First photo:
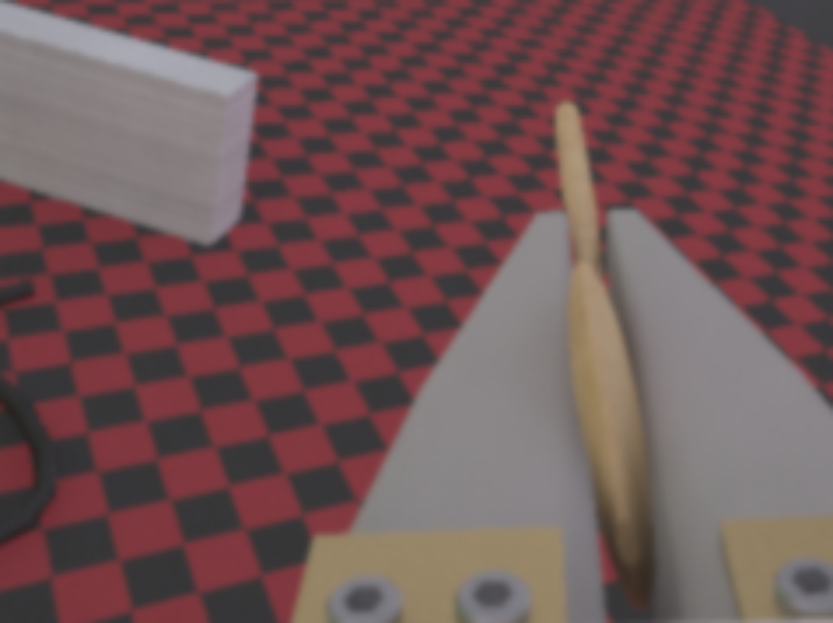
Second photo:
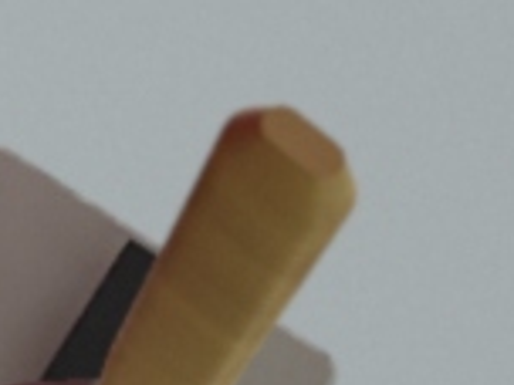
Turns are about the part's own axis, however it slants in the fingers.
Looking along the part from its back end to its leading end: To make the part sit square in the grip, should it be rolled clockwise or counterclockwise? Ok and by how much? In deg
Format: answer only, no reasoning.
clockwise, 9 degrees
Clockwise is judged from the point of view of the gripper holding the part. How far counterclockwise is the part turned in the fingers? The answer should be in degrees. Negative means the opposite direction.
9
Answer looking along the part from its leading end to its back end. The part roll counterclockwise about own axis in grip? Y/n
no
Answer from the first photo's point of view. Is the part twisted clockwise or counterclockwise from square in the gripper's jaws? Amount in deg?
counterclockwise, 9 degrees
